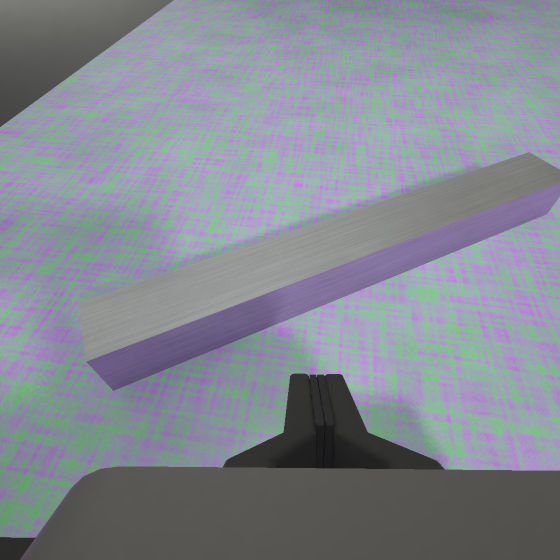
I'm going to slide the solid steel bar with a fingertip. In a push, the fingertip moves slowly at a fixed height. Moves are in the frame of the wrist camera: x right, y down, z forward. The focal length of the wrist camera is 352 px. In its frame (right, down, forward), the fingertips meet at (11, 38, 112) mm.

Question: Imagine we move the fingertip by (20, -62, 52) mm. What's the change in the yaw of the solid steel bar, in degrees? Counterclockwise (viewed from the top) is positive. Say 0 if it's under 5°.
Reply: -15

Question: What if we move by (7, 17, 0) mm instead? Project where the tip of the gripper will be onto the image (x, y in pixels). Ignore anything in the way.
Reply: (339, 452)

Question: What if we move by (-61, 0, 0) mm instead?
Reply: (125, 398)

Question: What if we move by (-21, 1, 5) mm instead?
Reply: (251, 396)

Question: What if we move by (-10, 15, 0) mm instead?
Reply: (285, 444)
